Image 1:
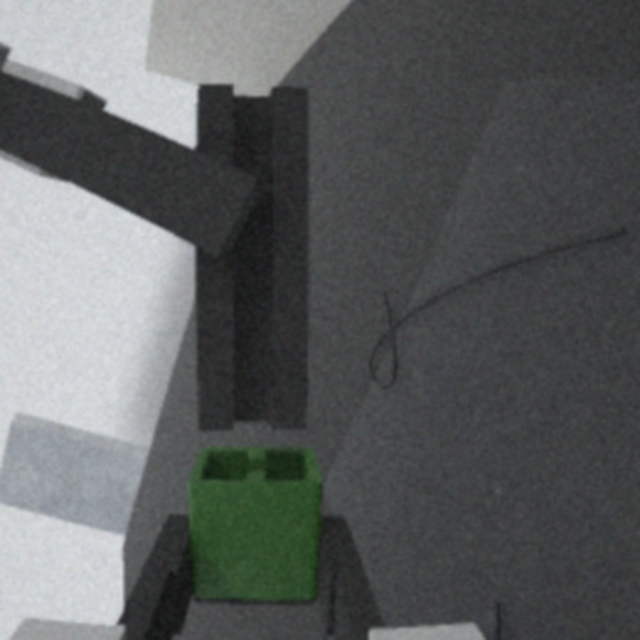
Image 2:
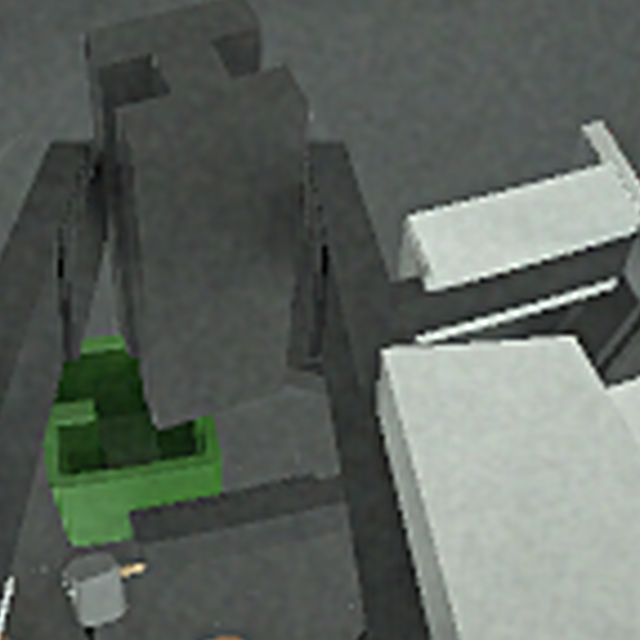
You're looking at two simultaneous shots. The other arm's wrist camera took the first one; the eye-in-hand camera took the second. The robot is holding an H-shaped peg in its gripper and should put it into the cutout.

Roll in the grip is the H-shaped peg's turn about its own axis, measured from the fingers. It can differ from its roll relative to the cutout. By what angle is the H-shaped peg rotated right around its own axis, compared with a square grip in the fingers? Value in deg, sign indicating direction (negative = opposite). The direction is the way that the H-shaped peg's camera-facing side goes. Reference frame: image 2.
+20
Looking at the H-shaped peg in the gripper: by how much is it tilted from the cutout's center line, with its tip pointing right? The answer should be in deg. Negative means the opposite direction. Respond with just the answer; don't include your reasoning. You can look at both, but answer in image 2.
-1
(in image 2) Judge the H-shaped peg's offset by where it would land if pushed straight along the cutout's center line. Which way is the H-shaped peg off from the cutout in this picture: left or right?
right
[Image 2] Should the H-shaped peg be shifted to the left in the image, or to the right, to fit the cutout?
It should be shifted to the left.
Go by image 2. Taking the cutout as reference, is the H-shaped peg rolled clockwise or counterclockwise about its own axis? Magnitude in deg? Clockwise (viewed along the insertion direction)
Counterclockwise, 8 deg
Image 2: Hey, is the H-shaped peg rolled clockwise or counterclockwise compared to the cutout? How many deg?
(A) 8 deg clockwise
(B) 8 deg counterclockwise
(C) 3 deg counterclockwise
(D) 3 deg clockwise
B
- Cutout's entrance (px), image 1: [256, 463]
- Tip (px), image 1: [247, 417]
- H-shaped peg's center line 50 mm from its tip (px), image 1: [247, 172]
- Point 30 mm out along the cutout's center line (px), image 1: [256, 334]
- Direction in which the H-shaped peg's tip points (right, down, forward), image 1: [0.00, 0.98, 0.19]
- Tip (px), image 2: [198, 358]
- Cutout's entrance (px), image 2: [123, 403]
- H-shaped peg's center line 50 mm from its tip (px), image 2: [193, 154]
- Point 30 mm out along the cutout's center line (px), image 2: [107, 310]
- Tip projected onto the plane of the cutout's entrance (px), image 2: [200, 399]
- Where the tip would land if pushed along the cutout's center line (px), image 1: [247, 481]
